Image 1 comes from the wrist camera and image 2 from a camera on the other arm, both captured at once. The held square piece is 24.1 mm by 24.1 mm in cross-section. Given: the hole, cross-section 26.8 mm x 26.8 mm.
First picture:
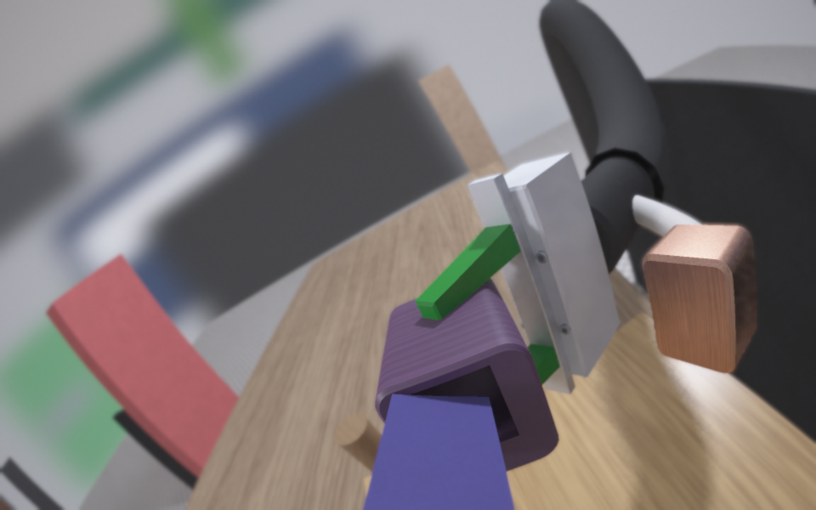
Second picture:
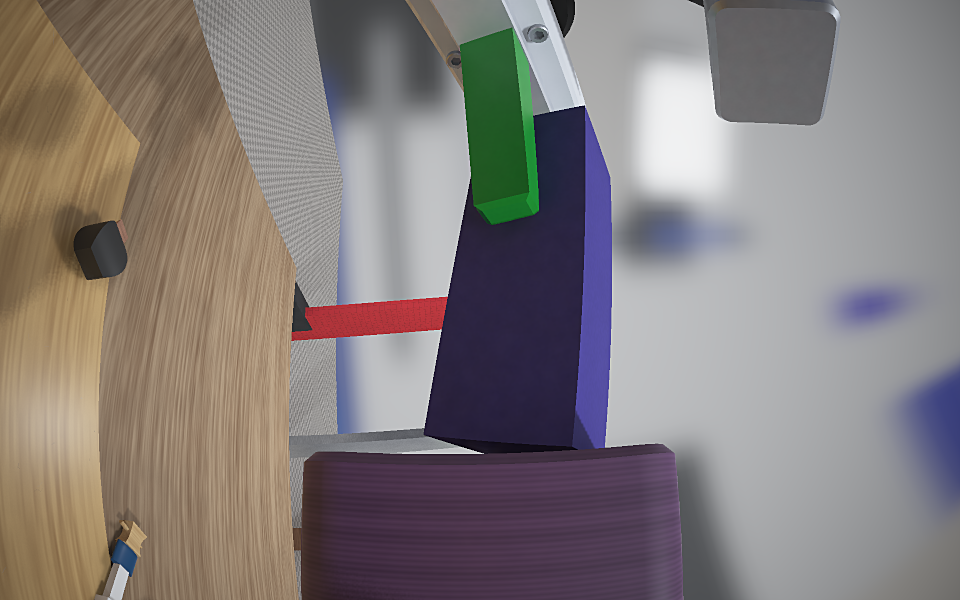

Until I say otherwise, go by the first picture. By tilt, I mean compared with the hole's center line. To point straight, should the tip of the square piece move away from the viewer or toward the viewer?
toward

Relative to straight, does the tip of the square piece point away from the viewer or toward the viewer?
away

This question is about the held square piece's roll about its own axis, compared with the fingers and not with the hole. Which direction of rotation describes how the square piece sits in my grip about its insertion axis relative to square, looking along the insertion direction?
Clockwise

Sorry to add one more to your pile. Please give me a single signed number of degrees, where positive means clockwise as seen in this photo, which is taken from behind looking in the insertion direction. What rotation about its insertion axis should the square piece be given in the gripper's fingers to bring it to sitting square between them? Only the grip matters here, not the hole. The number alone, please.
-3

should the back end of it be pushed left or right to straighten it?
right

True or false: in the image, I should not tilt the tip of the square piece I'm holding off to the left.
False

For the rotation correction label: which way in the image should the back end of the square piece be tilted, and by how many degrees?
Right, 2°

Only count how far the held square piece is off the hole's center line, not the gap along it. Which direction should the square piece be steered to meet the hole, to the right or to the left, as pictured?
It should be steered to the right.

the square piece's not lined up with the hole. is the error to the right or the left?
to the left

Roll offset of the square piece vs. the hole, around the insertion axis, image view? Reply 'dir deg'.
cw 25

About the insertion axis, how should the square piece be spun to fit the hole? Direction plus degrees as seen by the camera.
CCW 25°

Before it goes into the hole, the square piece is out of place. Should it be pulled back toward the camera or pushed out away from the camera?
Pulled back
